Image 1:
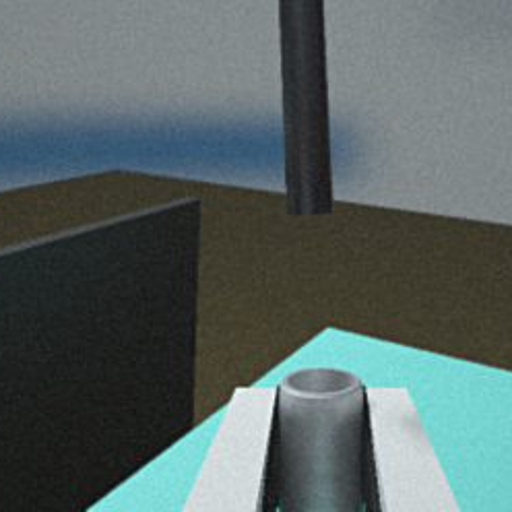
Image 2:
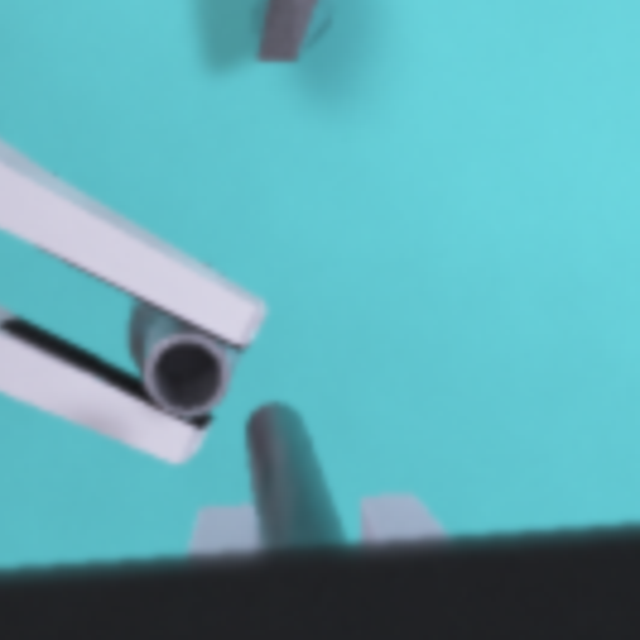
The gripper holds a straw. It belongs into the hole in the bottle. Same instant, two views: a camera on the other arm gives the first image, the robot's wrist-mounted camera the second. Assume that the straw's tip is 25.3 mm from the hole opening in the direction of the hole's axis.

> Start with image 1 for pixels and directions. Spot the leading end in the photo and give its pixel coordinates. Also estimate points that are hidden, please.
(310, 211)

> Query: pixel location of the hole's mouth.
(321, 380)

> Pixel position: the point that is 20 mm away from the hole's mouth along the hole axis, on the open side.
(321, 252)

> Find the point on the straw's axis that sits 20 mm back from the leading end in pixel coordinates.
(305, 104)

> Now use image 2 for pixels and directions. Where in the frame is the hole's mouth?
(187, 375)

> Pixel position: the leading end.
(275, 432)

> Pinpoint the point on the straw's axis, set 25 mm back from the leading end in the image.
(282, 460)

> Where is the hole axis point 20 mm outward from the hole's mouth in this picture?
(188, 399)

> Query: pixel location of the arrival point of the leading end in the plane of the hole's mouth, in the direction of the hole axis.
(266, 399)

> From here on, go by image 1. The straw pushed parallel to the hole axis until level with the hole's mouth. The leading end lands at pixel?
(309, 355)

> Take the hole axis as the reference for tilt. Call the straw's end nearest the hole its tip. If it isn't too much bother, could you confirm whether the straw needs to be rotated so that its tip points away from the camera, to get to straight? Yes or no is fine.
No

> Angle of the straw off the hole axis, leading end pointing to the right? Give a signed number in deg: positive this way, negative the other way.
3

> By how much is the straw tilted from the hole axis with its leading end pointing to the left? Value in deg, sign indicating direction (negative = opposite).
-3

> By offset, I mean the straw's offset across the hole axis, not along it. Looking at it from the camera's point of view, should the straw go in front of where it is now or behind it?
front

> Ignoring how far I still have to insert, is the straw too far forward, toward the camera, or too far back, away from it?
It's too far back.
